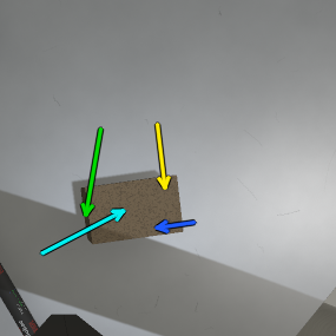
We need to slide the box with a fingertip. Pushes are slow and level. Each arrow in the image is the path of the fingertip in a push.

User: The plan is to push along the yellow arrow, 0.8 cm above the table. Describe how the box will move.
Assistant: It slides, and turns clockwise by about 20° (seen from above).

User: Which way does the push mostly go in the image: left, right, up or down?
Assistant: down

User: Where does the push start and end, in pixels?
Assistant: From (157, 124) to (164, 187)
